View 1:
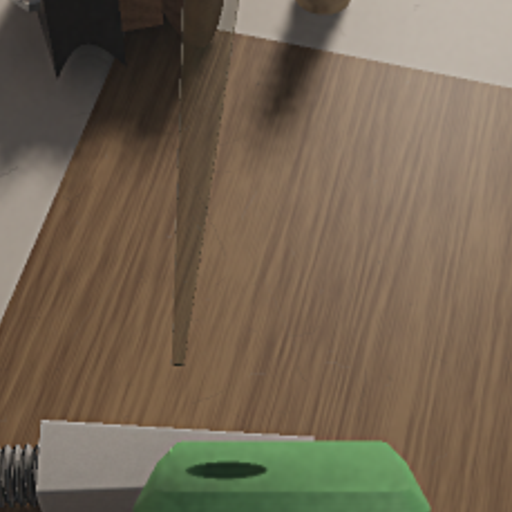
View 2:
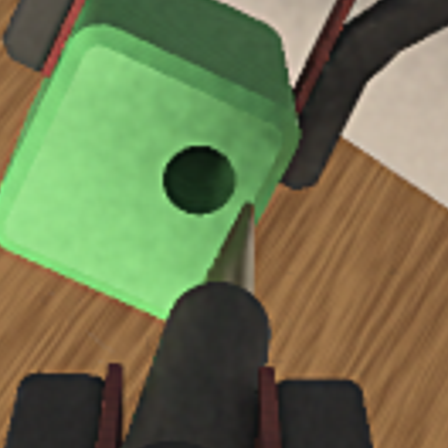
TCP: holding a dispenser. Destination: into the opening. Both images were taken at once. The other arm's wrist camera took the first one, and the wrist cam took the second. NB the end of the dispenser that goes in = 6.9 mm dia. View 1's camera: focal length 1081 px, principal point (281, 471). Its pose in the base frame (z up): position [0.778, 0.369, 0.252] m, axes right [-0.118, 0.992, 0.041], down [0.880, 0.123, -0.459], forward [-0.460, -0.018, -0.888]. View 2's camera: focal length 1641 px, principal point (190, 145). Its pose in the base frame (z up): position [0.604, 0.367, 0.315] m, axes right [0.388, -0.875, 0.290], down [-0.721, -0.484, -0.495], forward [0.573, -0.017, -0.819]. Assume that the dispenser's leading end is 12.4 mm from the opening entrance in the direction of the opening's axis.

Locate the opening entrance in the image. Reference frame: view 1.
(226, 470)
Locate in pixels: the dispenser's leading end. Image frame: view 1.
(177, 364)
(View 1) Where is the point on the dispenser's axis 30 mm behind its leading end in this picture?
(204, 74)
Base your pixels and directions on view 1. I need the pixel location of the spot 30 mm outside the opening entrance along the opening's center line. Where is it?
(223, 199)
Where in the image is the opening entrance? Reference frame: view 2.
(199, 180)
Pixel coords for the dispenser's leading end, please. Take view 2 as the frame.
(248, 207)
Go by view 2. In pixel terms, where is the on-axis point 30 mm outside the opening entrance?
(198, 264)
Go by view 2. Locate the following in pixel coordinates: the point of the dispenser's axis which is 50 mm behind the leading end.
(217, 335)
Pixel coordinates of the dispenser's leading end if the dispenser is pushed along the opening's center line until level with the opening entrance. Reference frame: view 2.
(245, 175)
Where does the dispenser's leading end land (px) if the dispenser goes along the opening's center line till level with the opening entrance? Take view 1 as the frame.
(179, 476)
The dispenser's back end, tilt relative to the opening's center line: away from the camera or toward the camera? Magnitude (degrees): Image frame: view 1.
Toward, 3°
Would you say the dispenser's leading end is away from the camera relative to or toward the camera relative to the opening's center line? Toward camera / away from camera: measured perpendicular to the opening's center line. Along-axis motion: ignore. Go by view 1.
Toward
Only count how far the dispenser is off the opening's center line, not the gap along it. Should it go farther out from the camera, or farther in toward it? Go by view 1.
Farther out from the camera, 2.8 mm.
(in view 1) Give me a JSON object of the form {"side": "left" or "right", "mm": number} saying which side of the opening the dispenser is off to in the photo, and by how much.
{"side": "left", "mm": 5.3}
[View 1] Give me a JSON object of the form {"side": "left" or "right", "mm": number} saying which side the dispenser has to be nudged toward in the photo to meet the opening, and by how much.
{"side": "right", "mm": 5.3}
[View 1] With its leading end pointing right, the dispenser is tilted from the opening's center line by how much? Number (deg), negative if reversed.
-6
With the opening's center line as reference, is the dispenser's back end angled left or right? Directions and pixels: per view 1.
Right
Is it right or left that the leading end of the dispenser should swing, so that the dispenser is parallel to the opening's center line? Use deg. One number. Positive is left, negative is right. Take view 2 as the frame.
4
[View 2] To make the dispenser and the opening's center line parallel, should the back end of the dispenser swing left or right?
Right
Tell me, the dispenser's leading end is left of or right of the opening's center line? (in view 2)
Right
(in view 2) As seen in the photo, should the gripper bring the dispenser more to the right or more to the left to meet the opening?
It should bring it more to the left.
